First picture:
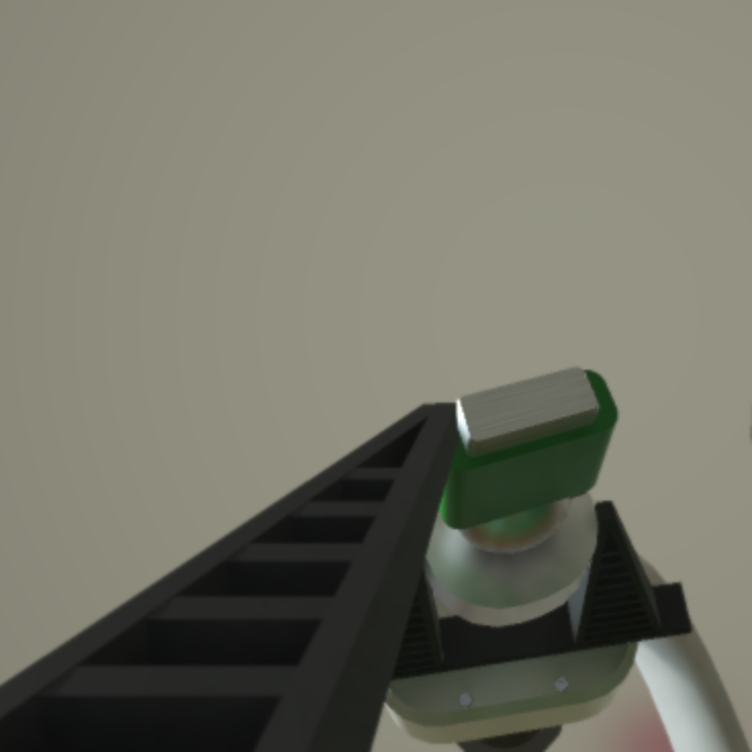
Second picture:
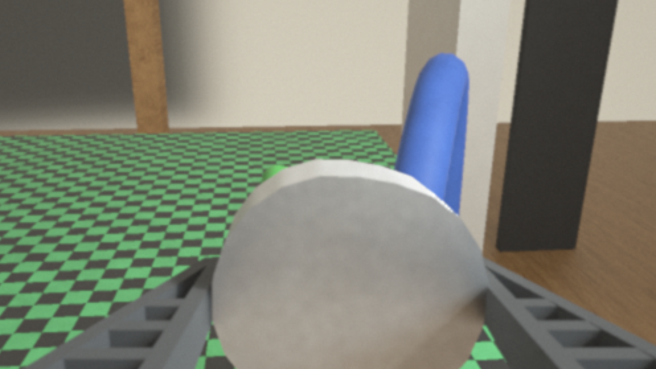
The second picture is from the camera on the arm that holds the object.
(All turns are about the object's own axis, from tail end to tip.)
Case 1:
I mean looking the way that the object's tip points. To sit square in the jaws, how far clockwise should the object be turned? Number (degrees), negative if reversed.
-11
